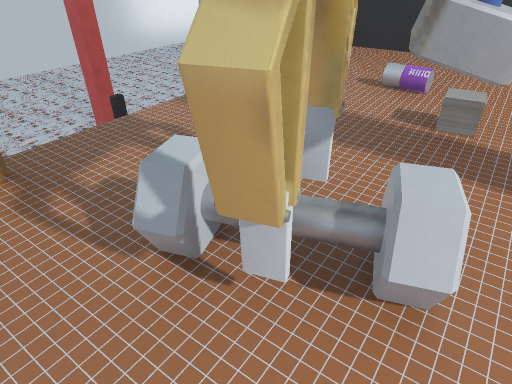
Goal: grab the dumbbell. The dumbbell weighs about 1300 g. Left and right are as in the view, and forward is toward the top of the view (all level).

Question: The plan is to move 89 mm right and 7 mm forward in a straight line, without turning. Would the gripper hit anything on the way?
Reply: Yes.
